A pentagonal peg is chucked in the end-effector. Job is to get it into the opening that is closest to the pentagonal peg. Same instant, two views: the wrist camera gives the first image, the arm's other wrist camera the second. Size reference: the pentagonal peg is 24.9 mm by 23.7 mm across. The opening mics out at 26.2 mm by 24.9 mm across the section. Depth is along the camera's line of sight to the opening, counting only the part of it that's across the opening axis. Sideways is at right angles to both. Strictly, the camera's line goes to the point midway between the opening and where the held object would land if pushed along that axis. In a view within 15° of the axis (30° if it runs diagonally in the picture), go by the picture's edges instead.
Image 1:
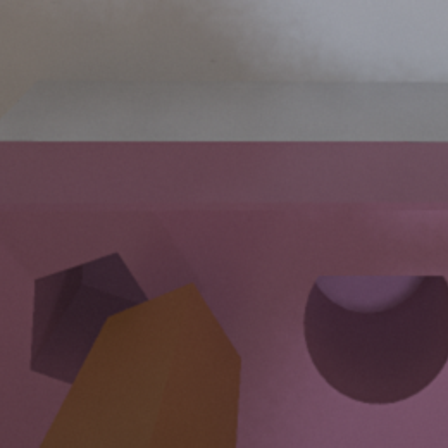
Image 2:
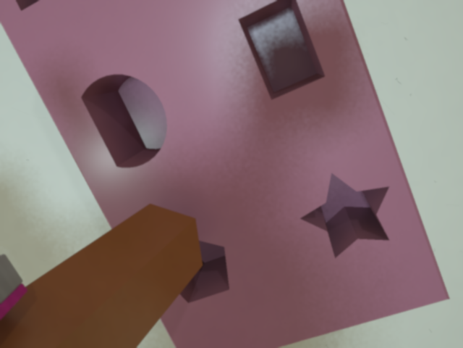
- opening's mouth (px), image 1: (91, 324)
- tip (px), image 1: (166, 363)
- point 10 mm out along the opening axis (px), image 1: (73, 358)
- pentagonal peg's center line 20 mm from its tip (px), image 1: (149, 424)
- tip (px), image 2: (168, 241)
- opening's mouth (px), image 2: (195, 269)
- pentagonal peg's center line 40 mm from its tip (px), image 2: (84, 318)
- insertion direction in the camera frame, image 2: [0.13, -0.27, 0.95]
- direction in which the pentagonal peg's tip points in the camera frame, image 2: [0.32, -0.27, 0.91]
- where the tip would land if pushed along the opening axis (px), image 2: (176, 227)
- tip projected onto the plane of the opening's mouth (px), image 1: (178, 327)
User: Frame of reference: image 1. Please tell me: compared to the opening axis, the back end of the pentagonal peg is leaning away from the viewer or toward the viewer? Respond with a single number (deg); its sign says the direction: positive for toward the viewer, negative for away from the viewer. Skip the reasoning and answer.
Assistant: 11.3
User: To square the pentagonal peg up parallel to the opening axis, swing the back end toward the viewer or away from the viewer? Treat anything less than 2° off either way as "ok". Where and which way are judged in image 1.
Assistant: away
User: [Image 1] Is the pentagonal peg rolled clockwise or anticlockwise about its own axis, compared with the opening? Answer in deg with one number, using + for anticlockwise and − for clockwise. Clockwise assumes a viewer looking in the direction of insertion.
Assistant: 1.0
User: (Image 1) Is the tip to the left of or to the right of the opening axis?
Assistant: right
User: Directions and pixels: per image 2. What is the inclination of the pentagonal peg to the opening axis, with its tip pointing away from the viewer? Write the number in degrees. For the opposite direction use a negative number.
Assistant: -5.5
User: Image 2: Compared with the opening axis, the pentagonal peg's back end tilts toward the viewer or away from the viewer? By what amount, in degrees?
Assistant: away, 5.5°
